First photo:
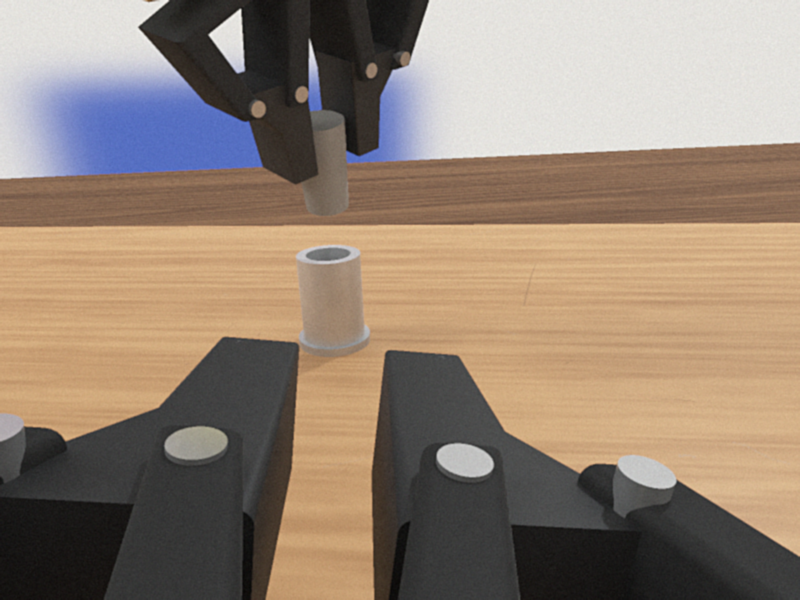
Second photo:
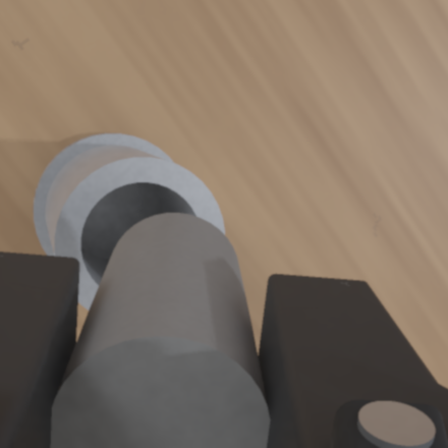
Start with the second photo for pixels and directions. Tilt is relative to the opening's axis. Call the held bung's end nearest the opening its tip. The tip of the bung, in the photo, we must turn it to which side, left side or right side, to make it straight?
left
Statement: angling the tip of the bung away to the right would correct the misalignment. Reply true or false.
false
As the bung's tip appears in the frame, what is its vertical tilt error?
Tip tilted up
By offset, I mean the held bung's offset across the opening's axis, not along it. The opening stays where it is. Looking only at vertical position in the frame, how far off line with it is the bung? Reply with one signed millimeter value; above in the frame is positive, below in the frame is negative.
-0.7 mm
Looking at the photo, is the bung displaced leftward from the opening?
No
